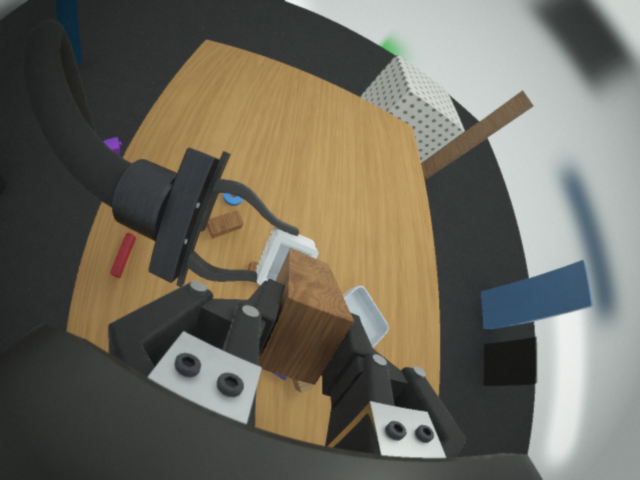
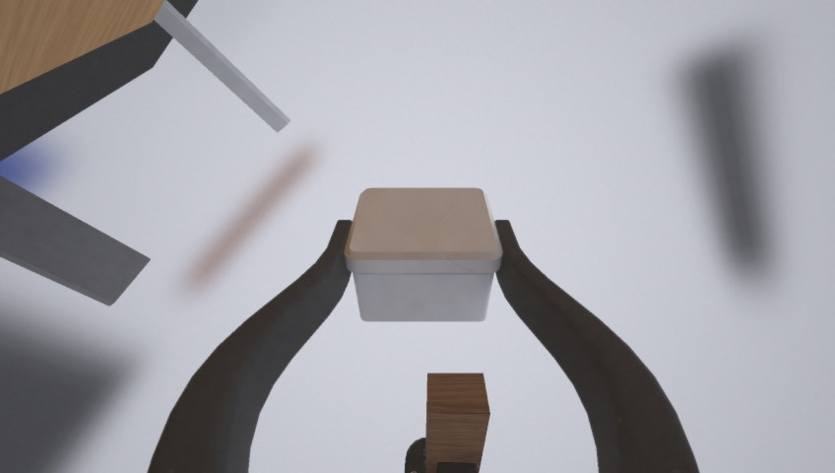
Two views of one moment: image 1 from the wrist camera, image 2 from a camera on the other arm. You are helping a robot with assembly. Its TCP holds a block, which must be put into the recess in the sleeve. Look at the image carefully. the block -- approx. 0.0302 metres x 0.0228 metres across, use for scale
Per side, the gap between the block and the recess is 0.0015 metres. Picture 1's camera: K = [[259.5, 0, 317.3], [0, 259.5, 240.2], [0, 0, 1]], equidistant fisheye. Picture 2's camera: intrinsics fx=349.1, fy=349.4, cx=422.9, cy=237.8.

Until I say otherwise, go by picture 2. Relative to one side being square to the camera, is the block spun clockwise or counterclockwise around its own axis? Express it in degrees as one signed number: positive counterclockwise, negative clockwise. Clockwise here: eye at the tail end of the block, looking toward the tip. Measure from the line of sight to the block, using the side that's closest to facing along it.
-10
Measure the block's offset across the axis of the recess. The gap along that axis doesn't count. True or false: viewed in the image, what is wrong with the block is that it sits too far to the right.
True
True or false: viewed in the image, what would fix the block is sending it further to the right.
False
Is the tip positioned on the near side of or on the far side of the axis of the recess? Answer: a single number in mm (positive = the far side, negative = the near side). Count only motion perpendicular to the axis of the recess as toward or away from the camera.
-5.5
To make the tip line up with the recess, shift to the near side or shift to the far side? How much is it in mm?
Far side, 5.5 mm
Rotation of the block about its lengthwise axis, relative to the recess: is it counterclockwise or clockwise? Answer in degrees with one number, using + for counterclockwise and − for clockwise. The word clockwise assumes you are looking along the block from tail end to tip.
0
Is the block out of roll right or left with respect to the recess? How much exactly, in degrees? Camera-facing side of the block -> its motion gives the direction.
0°
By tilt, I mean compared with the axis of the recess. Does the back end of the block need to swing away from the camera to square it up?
Yes
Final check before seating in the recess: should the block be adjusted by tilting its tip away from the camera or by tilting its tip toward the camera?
It should be adjusted by tilting its tip 6° toward the camera.
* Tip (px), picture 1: [298, 279]
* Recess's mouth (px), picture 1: [287, 267]
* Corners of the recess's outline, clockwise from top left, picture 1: [280, 243], [309, 255], [293, 289], [265, 279]
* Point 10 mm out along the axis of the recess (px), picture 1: [288, 271]
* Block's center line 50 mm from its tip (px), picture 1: [301, 327]
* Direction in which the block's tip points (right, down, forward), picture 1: [-0.09, -0.21, 0.97]
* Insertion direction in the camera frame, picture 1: [-0.19, -0.24, 0.95]
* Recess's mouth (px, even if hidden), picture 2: [423, 282]
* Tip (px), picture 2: [457, 391]
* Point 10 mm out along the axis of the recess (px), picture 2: [423, 299]
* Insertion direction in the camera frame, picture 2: [0.00, -0.79, -0.62]
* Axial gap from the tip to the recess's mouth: 71.1 mm
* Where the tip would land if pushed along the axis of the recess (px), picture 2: [468, 296]
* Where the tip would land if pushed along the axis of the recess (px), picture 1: [287, 245]
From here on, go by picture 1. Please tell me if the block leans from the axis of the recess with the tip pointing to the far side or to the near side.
Far side
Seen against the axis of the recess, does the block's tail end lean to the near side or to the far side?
Near side
